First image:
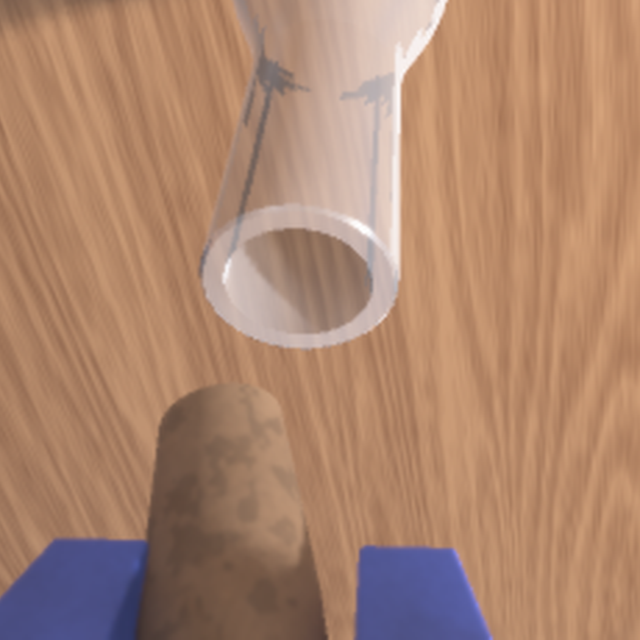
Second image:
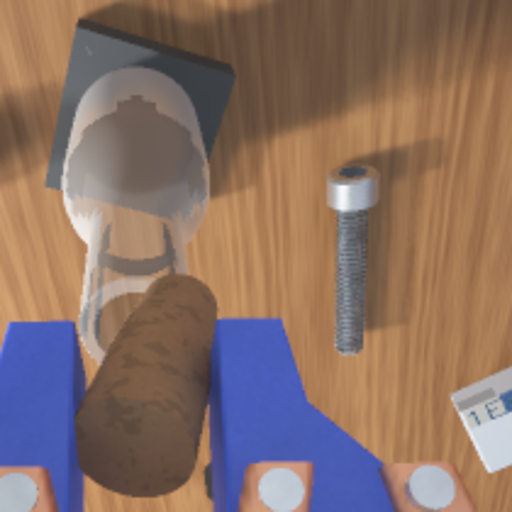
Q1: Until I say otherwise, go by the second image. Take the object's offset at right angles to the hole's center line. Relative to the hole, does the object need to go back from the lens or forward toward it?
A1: Back from the lens, 8.9 mm.
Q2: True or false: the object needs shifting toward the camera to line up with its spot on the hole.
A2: False
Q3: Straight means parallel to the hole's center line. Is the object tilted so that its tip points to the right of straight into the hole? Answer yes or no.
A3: yes
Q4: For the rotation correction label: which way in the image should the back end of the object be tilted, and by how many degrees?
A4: Right, 12.8°
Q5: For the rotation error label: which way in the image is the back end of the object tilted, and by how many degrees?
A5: Left, 12.8°
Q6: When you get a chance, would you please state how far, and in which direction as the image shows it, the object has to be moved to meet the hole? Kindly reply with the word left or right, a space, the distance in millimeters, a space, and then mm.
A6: left 6.8 mm
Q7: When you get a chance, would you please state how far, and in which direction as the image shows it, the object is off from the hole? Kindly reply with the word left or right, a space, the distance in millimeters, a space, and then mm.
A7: right 6.8 mm
